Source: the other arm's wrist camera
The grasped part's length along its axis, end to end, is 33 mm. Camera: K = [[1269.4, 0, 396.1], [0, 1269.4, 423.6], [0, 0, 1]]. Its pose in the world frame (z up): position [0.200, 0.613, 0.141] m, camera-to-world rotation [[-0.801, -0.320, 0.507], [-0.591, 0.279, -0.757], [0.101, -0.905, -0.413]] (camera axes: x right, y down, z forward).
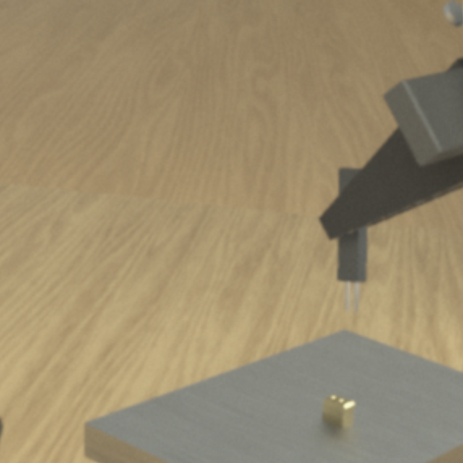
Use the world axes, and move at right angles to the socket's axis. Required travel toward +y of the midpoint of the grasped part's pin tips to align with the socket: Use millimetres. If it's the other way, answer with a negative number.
-3.0
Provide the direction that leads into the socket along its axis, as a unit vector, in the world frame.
[0.00, 0.00, -1.00]
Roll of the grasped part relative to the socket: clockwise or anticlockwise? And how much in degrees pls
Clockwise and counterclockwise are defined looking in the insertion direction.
Unclear from this view: probably between 38 degrees clockwise and 16 degrees anticlockwise. I'd look again from closer, or from another side.
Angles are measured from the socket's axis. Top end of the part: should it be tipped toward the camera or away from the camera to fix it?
toward
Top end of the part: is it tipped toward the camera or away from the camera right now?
away
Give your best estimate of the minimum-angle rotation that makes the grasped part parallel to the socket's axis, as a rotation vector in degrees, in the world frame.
[-8, -11, 0]
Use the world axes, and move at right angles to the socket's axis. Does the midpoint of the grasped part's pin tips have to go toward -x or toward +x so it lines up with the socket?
+x
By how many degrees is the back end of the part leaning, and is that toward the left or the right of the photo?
4°, toward the left.
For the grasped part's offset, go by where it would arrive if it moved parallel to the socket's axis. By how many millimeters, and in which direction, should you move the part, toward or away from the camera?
4.4 mm away from the camera
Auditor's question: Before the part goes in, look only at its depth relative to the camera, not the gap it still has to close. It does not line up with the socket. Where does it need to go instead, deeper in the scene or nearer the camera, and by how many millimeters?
Deeper in the scene, 4.4 mm
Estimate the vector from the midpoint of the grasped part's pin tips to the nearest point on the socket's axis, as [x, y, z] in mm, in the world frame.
[3.4, -3.0, 0.0]
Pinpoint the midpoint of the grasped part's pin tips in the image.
(351, 310)
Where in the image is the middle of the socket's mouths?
(339, 399)
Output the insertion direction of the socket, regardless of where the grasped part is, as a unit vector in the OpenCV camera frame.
[-0.10, 0.91, 0.41]
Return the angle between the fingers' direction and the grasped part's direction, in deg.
61 degrees
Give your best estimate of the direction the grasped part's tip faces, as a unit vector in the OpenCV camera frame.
[-0.02, 0.98, 0.21]
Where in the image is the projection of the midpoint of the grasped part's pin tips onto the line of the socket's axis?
(347, 304)
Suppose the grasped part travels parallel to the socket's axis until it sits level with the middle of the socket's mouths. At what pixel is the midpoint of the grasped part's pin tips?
(342, 407)
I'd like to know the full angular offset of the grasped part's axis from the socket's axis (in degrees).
13 degrees
